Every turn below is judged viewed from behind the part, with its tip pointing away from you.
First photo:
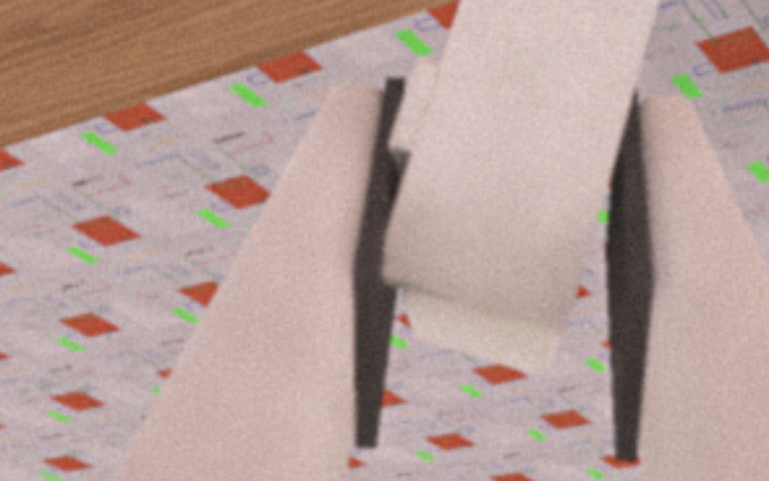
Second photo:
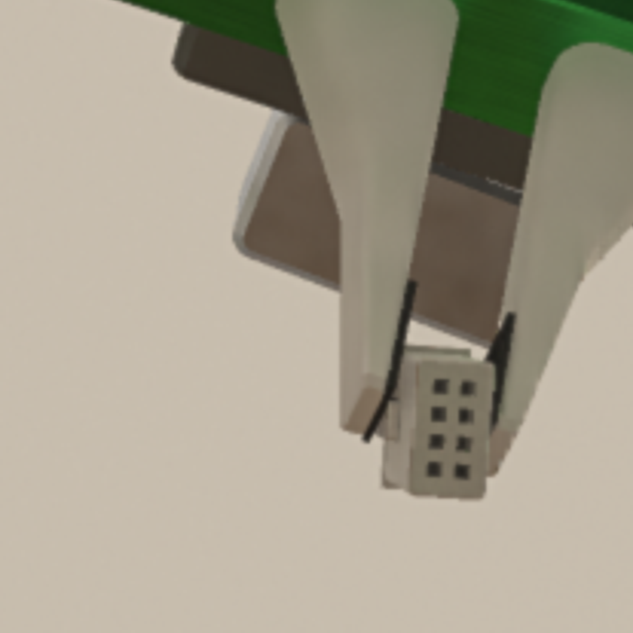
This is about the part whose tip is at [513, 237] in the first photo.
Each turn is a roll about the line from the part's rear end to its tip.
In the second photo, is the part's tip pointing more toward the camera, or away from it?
Toward
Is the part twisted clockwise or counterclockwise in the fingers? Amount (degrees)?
Clockwise, 14°
